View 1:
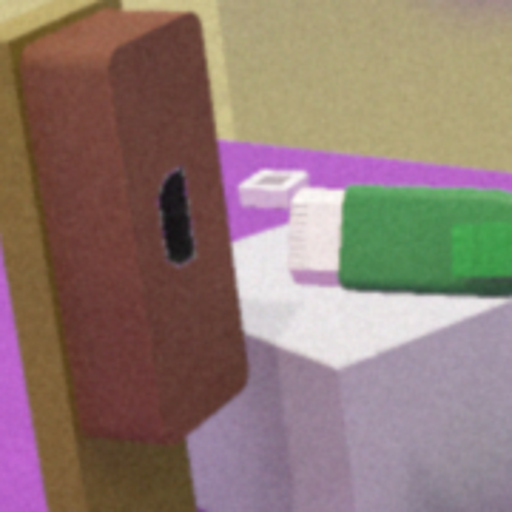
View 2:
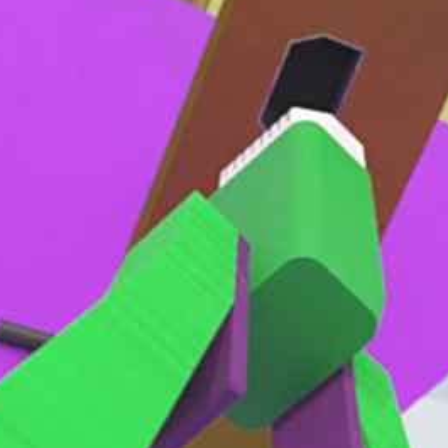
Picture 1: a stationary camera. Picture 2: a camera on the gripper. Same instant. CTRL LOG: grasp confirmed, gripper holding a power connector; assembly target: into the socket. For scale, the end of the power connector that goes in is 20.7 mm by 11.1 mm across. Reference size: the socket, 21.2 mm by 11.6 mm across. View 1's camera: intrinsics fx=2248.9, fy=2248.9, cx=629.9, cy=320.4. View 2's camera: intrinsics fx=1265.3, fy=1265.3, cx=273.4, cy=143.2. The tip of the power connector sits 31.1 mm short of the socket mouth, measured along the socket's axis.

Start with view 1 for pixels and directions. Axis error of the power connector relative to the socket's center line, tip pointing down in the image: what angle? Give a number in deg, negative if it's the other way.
1
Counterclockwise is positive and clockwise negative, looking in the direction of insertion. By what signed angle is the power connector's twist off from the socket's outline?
-25°
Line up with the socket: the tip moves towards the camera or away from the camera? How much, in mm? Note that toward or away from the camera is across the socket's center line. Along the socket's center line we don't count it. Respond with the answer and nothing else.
Away, 0.1 mm
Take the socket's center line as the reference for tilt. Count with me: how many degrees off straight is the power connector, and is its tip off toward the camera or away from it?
4 degrees, toward the camera.
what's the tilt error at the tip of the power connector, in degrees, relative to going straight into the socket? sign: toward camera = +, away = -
+4°
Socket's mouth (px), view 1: [175, 219]
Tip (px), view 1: [299, 236]
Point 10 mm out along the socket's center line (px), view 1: [215, 222]
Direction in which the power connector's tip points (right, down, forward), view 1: [-0.96, -0.04, 0.27]
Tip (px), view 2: [284, 165]
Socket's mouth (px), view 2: [307, 94]
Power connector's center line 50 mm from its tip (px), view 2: [277, 335]
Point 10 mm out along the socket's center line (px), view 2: [303, 112]
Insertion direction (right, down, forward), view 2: [0.09, -0.33, 0.94]
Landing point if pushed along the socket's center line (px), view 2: [298, 102]
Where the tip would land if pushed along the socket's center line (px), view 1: [175, 228]
